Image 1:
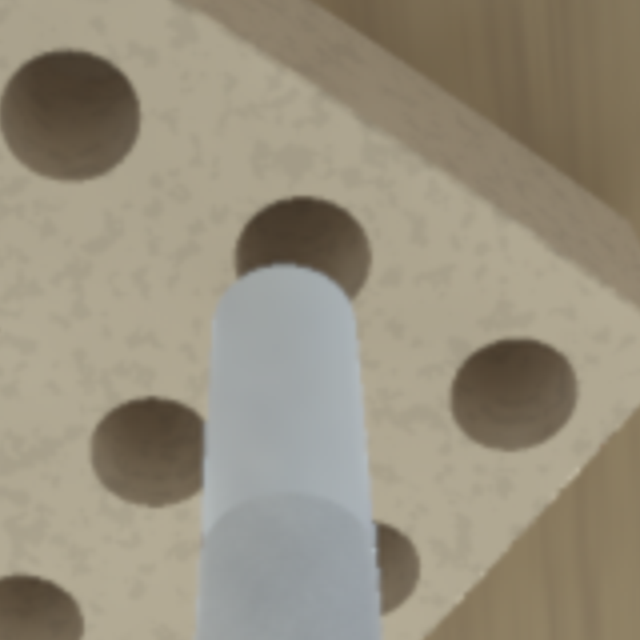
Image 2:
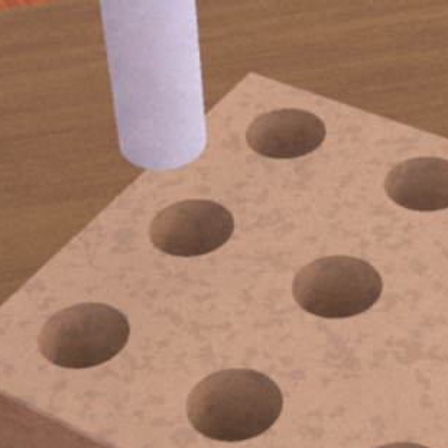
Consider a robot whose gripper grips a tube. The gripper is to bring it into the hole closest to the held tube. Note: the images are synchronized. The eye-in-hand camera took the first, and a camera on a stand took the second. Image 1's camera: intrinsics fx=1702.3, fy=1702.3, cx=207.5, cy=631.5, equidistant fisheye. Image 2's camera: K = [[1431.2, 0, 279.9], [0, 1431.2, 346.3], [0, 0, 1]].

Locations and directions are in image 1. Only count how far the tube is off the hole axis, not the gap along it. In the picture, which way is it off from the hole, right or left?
left

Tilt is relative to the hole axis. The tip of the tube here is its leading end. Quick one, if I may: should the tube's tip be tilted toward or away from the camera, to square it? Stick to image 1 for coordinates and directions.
Away

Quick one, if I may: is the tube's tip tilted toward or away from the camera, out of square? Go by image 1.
Toward

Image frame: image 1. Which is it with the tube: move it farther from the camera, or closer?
Move it farther from the camera, 3.4 mm.

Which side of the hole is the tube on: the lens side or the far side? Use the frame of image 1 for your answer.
the lens side
